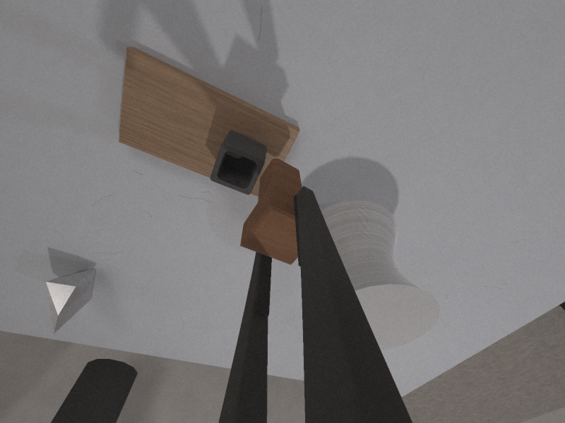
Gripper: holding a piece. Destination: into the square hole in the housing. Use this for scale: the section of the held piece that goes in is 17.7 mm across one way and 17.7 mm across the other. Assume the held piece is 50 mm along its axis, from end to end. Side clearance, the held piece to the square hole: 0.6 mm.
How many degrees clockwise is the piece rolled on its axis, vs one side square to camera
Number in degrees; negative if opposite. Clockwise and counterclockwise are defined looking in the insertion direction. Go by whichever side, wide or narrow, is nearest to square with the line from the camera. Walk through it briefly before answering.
Across its leading end, its midline runs from [265, 169] to [292, 183]
Square to the camera, that would run from [263, 176] to [295, 175]
So it's rolled about 32° clockwise
=> 32

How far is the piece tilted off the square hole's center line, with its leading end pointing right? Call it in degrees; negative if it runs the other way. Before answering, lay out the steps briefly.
Leading end at [279, 176]
30 mm back along its center line: [280, 209]
If it were straight, that would be at [278, 205]
The difference has a component of 2.7 px right
At about 2.17 px/mm, that's 2.7 / 2.17 = 1.2 mm
Its tail end leans asin(1.2 / 30) = 2° that way, so its leading end points left
=> -2

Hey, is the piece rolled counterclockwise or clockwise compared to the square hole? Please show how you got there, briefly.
Across its leading end, its midline runs from [265, 169] to [292, 183]
Matched to the square hole, that would run from [265, 170] to [293, 181]
So it's rolled about 6° clockwise
=> clockwise

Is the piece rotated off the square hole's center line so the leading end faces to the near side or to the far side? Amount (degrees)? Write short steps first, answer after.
If it were straight, the piece would be seen about 26° from end-on
It's seen about 30° from end-on
Its tail end leans 30 - 26 = 4° to the far side, so its leading end points to the near side
=> near side, 4°
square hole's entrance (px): [236, 170]
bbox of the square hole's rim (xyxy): [215, 149, 258, 190]
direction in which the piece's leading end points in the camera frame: [-0.02, -0.62, 0.78]
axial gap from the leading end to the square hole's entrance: 1.9 mm
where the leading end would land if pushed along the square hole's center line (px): [279, 174]
